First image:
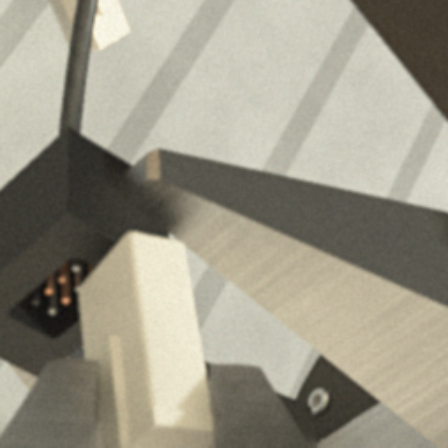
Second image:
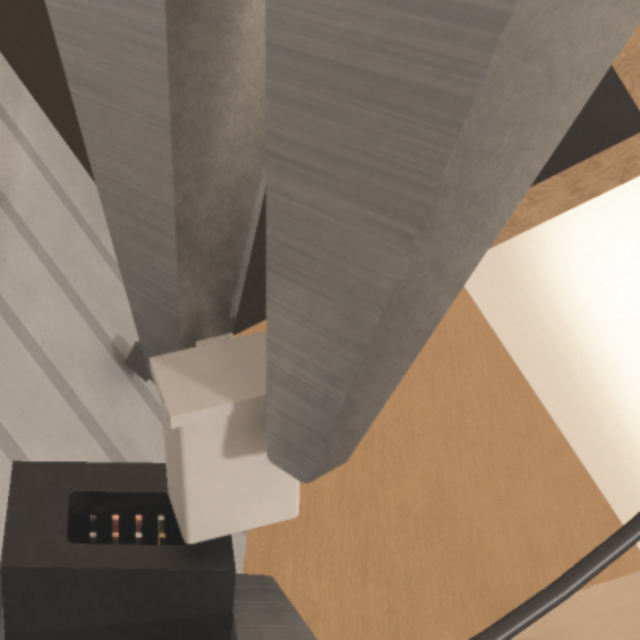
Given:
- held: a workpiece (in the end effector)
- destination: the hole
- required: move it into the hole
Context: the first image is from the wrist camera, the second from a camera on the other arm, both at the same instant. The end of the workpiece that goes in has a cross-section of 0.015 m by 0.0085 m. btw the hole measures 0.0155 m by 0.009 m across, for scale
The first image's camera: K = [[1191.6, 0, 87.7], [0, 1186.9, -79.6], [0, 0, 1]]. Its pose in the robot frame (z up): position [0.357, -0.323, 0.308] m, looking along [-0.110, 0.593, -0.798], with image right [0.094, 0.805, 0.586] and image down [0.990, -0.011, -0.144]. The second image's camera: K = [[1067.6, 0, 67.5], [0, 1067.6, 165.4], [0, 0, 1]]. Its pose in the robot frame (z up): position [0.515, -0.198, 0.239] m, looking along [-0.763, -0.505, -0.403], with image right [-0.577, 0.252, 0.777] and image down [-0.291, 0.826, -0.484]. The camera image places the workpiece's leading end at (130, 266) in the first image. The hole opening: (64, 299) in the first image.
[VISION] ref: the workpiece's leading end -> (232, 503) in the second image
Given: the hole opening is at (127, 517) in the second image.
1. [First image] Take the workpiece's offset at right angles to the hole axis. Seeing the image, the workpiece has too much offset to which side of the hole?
The right
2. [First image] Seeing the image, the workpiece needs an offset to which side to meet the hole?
The left
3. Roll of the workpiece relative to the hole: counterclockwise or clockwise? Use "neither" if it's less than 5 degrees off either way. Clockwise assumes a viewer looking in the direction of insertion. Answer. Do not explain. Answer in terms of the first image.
Counterclockwise
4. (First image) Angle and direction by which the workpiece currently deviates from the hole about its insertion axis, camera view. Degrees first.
13.4° counterclockwise
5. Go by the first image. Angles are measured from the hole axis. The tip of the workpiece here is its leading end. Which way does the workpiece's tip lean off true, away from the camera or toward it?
Toward
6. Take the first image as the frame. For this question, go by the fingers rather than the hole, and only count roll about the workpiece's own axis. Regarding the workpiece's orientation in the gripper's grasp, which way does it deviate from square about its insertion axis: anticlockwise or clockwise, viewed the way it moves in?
Clockwise
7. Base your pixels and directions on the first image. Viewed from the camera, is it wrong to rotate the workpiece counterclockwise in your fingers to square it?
No
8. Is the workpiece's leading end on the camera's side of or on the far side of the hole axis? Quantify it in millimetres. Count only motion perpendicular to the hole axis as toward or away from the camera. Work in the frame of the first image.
Camera's side, 10.0 mm
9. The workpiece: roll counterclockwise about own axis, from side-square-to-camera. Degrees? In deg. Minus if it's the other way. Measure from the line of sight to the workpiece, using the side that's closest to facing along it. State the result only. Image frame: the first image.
-31.9
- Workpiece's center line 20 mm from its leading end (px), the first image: (149, 413)
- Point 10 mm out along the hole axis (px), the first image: (63, 360)
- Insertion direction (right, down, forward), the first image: [-0.01, -0.54, 0.84]
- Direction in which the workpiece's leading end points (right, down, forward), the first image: [-0.09, -0.67, 0.74]
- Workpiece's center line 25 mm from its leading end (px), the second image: (229, 373)
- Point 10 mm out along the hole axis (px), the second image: (127, 459)
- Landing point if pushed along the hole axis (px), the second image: (231, 521)
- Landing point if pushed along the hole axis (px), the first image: (129, 248)
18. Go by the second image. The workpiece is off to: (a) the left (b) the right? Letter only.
b
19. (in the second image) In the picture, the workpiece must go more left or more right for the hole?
More left
